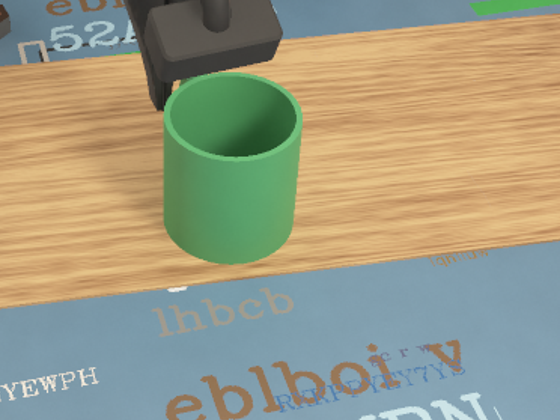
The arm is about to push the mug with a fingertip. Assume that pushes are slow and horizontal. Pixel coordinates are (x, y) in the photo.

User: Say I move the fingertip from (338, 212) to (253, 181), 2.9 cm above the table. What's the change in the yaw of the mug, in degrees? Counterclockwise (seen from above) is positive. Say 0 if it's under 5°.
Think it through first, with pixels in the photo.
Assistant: In the photo, it goes mostly left.
The center of mass is at (226, 168). Projected to the push's height, it's at (225, 172).
The push's line passes through the center of mass.
Pushing left, through the center of mass, slides it with almost no turn.
Answer: 0
